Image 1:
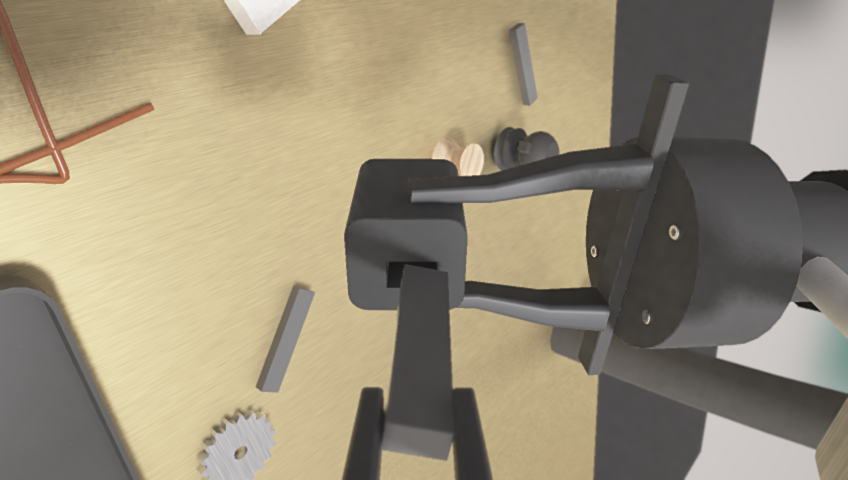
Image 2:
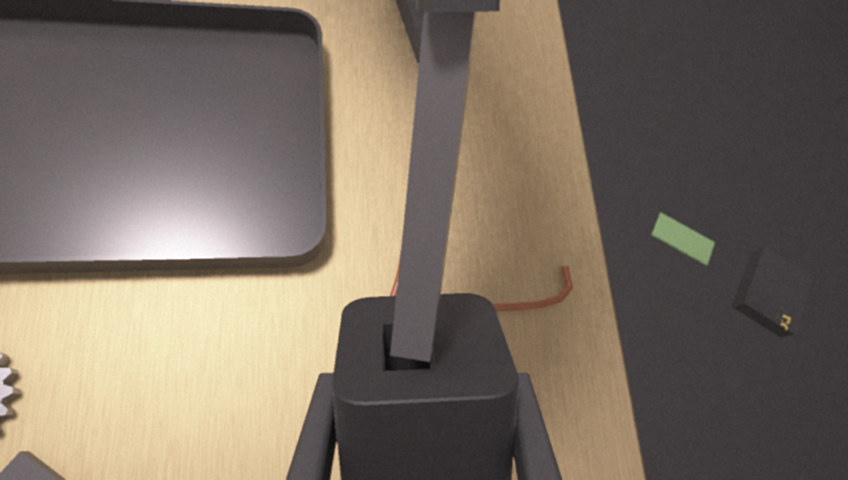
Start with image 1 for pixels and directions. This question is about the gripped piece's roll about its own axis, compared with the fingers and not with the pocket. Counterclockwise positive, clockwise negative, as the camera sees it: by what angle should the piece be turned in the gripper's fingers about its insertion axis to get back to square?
11°

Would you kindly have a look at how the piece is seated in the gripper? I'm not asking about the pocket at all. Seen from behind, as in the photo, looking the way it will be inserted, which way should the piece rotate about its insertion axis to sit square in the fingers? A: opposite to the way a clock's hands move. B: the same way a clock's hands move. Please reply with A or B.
A

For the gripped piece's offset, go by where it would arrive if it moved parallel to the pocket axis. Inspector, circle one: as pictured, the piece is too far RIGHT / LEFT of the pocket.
Right

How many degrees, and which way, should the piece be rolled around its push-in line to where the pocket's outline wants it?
10° counterclockwise.

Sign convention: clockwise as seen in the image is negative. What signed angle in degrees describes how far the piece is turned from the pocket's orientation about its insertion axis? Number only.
-10

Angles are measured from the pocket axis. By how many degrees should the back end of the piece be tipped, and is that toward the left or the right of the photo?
2°, toward the right.

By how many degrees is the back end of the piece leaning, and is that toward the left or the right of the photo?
2°, toward the left.

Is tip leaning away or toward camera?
away

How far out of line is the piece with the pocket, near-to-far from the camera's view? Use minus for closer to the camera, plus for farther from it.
-1.3 mm
